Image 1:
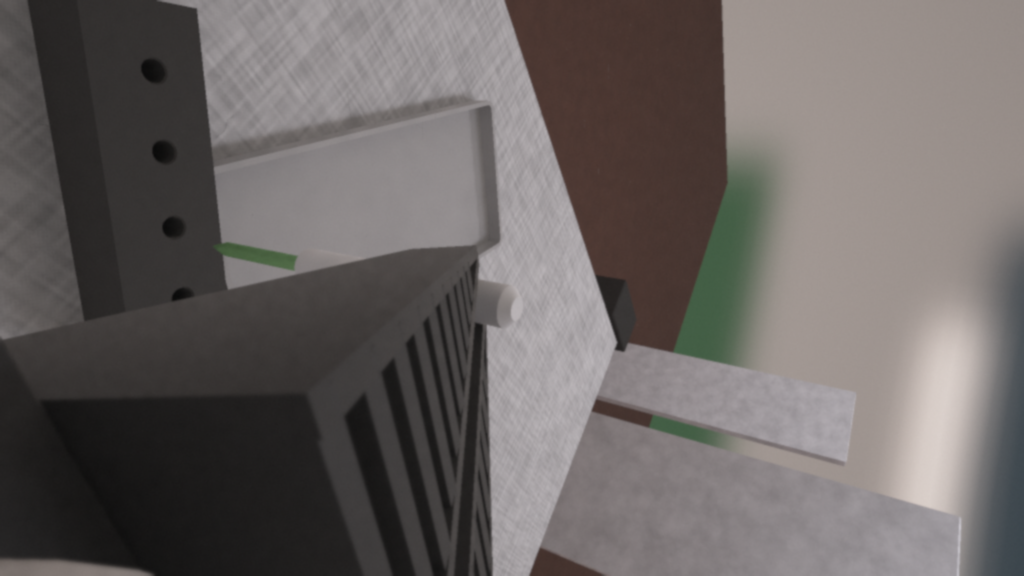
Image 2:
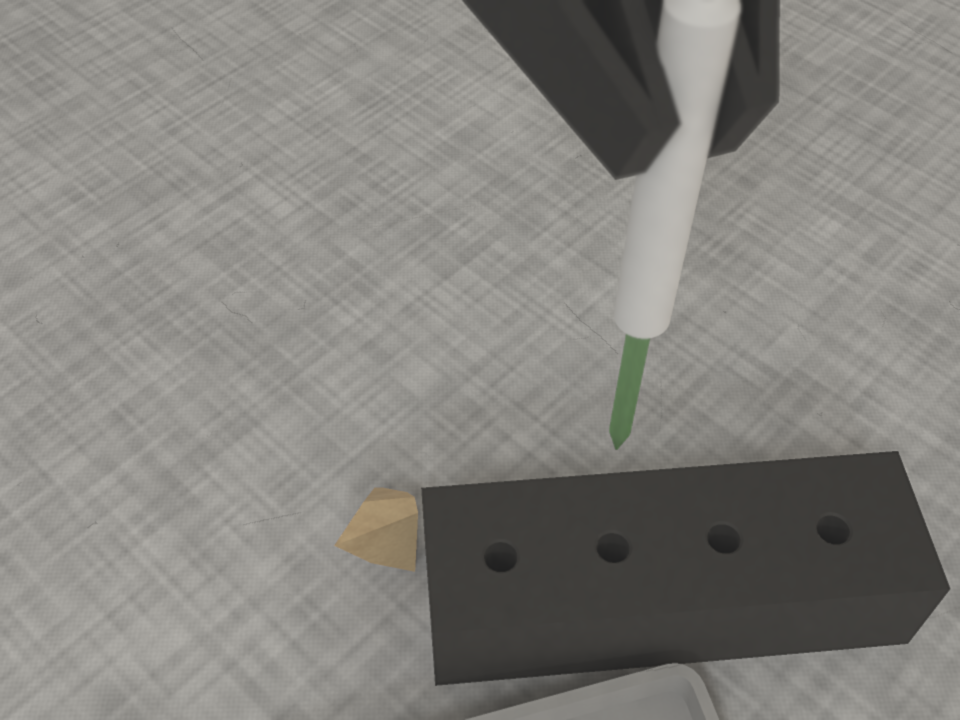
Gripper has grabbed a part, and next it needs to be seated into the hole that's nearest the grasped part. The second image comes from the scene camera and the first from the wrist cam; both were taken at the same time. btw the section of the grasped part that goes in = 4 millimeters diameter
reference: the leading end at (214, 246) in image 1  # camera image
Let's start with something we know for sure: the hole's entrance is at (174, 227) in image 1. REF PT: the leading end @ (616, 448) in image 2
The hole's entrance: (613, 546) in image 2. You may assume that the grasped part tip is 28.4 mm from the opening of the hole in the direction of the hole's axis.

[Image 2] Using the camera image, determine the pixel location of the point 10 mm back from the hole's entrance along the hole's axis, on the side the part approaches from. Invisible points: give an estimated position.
(618, 522)
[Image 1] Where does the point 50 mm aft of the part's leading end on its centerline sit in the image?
(342, 273)
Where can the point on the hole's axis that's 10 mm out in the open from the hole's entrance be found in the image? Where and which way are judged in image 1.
(193, 231)
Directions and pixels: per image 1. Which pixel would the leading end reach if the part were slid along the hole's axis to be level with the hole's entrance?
(156, 234)
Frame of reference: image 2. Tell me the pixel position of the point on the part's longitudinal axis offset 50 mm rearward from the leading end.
(651, 267)
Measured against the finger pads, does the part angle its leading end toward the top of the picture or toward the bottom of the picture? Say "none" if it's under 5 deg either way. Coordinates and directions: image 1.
none
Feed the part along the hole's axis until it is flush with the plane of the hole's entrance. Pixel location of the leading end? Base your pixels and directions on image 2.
(601, 523)
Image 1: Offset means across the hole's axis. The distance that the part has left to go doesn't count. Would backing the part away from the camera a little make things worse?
No
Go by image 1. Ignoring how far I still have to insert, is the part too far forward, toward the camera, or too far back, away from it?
It's too far forward.
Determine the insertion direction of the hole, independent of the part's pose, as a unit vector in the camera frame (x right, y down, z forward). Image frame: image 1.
[-0.86, -0.16, 0.48]
